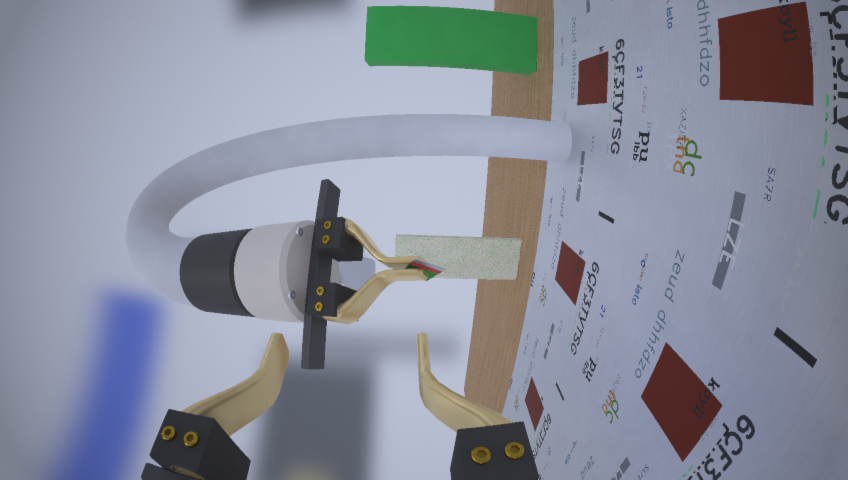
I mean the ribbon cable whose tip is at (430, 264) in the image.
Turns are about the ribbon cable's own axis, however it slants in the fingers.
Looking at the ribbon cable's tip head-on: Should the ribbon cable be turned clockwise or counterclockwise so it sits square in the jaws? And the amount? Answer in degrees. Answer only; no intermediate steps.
counterclockwise, 14 degrees

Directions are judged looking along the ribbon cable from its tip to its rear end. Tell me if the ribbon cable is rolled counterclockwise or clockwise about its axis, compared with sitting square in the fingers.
clockwise

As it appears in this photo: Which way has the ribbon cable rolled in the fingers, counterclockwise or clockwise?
clockwise

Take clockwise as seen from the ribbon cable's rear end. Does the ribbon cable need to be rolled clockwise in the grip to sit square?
yes
